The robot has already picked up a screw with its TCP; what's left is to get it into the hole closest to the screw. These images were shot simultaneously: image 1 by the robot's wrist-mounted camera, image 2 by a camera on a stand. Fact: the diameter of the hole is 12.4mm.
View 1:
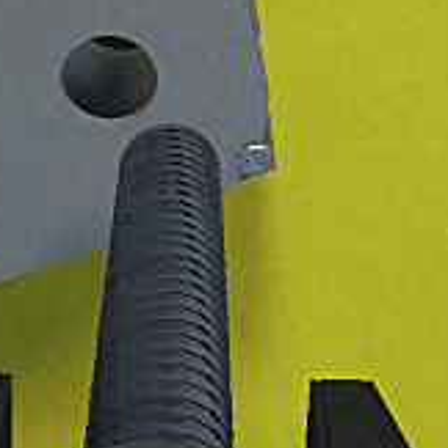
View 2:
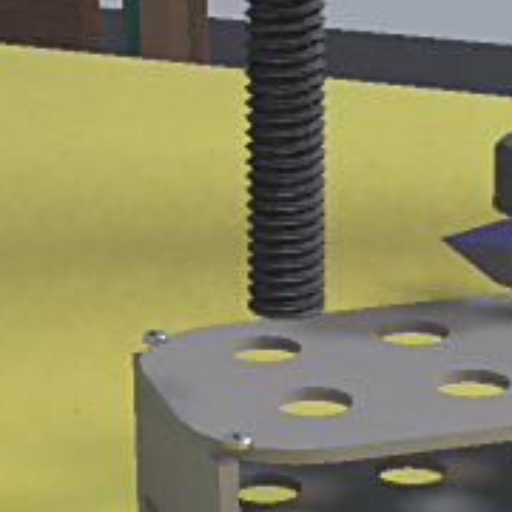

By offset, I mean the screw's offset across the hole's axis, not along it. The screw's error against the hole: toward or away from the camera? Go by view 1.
Away
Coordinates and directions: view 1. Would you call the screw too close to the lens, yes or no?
No
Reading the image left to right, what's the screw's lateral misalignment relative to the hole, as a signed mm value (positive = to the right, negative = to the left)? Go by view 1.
+8 mm
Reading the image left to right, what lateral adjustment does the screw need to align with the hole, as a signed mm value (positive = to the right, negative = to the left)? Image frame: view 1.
-8 mm
